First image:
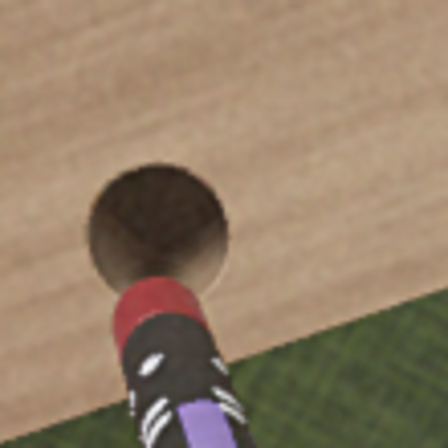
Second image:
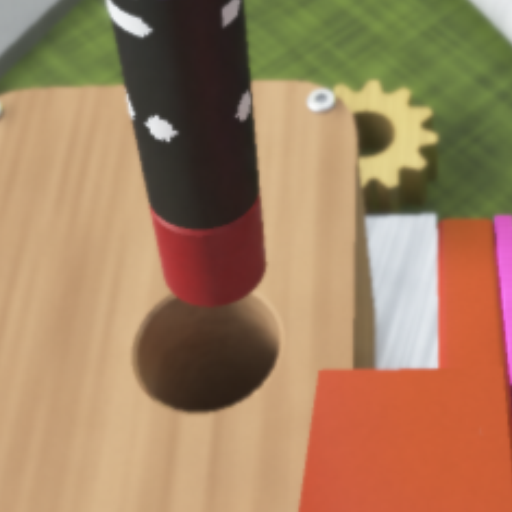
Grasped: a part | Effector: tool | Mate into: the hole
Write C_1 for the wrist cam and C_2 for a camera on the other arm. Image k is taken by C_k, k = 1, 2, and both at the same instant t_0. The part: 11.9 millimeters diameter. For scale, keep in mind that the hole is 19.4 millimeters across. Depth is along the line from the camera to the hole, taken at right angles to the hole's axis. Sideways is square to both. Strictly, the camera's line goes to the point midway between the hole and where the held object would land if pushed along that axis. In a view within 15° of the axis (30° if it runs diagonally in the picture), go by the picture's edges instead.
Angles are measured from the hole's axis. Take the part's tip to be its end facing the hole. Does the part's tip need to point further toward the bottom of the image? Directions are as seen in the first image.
Yes
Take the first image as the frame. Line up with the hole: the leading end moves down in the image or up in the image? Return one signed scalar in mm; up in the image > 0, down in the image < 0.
5.2
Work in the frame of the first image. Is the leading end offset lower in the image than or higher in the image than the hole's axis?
lower
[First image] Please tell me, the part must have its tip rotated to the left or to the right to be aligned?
To the right.
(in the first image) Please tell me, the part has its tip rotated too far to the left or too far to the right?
Too far to the left.
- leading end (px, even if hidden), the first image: (157, 320)
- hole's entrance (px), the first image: (158, 239)
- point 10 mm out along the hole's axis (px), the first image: (156, 258)
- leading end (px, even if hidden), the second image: (215, 271)
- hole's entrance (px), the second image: (208, 344)
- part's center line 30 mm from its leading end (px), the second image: (188, 76)
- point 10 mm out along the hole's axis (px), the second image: (193, 307)
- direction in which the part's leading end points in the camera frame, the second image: [-0.06, 0.68, 0.73]
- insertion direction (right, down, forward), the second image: [0.01, 0.59, 0.80]
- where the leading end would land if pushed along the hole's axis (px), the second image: (243, 353)
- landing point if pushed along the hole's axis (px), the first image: (160, 276)
